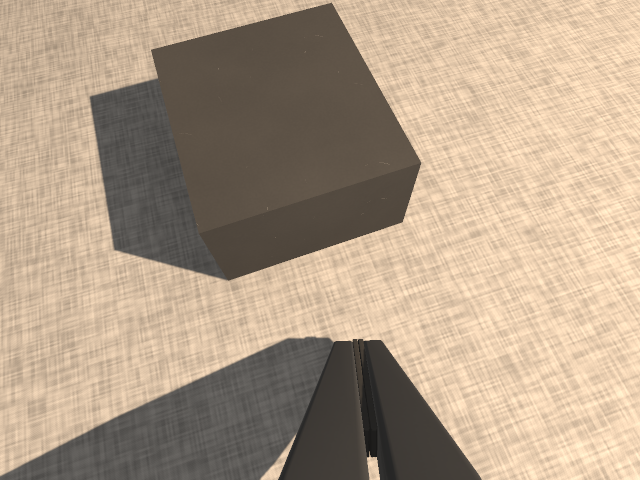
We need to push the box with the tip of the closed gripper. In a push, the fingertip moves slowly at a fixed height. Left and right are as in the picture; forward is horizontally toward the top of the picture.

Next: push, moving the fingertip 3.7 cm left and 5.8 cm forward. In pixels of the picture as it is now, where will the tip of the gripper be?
(260, 207)

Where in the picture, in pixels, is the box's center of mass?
(281, 139)

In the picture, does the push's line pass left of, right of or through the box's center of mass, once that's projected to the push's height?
Left of it

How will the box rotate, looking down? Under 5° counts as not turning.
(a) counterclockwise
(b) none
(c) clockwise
c
